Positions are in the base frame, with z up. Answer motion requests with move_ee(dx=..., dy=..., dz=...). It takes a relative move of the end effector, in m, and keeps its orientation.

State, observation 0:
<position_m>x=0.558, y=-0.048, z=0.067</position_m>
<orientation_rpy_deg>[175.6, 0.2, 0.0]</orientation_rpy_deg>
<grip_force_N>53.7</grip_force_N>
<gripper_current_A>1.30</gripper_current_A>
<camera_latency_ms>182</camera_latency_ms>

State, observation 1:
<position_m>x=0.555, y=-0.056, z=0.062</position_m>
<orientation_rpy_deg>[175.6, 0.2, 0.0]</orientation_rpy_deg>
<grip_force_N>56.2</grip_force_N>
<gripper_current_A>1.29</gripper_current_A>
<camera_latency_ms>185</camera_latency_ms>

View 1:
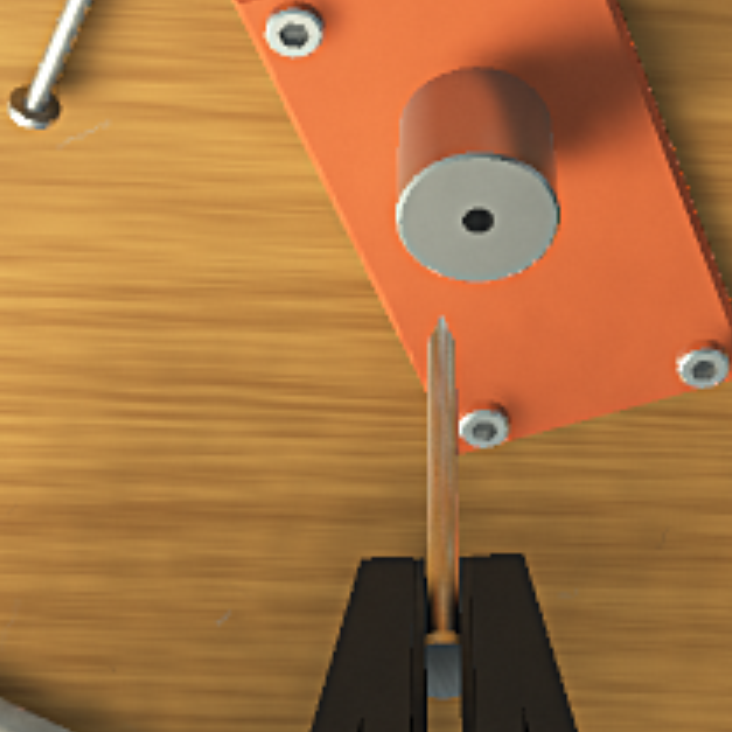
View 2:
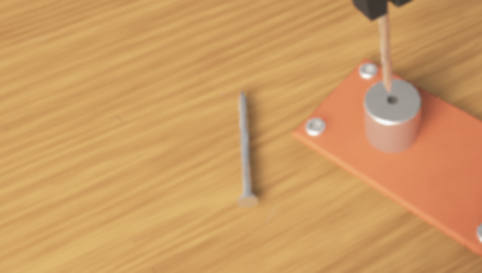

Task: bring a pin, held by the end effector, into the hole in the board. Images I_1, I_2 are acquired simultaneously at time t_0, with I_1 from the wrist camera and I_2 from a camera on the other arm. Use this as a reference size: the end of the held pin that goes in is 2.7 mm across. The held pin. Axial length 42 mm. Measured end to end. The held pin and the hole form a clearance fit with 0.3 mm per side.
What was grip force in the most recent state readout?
56.2 N
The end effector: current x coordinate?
0.555 m
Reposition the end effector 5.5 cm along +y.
move_ee(dx=0.000, dy=0.055, dz=0.000)
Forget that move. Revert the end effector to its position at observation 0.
move_ee(dx=0.003, dy=0.008, dz=0.005)
